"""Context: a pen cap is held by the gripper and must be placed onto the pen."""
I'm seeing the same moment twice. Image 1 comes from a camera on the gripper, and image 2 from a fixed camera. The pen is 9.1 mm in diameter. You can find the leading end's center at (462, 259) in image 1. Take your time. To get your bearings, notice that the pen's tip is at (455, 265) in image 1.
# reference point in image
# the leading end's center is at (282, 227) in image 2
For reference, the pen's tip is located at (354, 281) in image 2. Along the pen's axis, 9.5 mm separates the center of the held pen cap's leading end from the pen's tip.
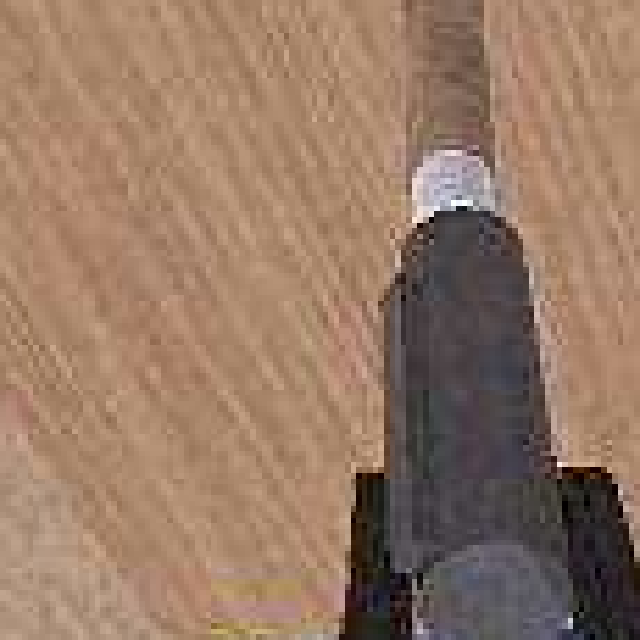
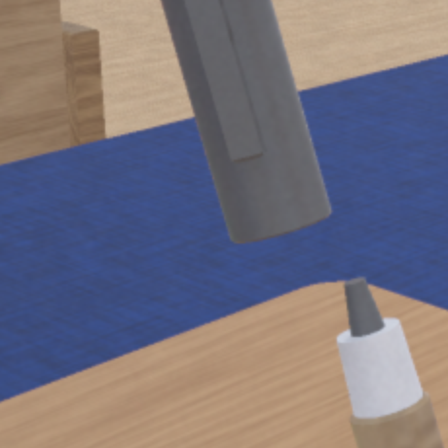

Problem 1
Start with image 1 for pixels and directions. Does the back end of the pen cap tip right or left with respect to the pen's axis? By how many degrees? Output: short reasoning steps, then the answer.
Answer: Leading end at (462, 259)
30 mm back along its center line: (480, 446)
If it were straight, that would be at (472, 445)
The difference has a component of 8.1 px right
At about 11.45 px/mm, that's 8.1 / 11.45 = 0.7 mm
Its back end leans asin(0.7 / 30) = 1° that way, so its leading end points left
Final answer: Right, 1°
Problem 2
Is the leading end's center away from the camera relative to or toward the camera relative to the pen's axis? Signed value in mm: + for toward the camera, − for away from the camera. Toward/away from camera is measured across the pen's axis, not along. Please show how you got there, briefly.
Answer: Image 1: leading end at (462, 259), pen at (455, 265)
Image 2: leading end at (282, 227), pen at (354, 281)
Let g be the gap along the axis, d the offset away from image 1's camera, and s the offset to the right in image 1
s ≈ 0.7 mm
In image 1 it looks -0.6 mm out along the axis: 0.55 g + 0.84 d = -0.6
In image 2 it looks 8.8 mm out along the axis: 0.98 g + 0.08 d + 0.2 s = 8.8
Solving: g = 9.4 mm, d = -6.9 mm
Final answer: 6.9
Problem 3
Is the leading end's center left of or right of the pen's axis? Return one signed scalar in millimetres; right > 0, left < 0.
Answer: 0.7
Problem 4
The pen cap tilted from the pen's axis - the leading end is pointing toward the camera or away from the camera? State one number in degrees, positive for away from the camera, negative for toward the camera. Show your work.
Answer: If it were straight, the pen cap would be seen about 33° from end-on
It's seen about 33° from end-on
Its back end leans 33 - 33 = 0°
Final answer: 0
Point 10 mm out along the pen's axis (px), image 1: (458, 318)
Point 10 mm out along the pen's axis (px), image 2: (333, 205)
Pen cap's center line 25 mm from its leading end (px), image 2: (225, 31)
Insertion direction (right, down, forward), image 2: [0.24, 0.96, 0.15]
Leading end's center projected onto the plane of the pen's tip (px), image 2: (302, 299)
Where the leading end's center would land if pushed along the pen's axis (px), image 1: (459, 209)
